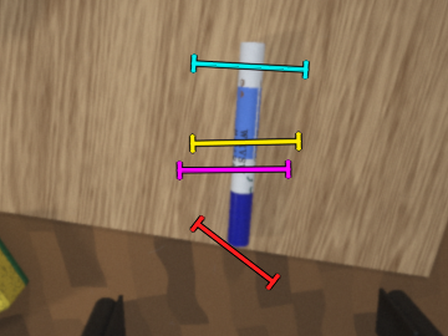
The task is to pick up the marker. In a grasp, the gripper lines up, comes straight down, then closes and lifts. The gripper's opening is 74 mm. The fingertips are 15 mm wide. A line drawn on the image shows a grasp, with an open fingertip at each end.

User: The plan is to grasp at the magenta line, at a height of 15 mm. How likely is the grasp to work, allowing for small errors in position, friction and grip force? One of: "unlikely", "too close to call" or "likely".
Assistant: unlikely
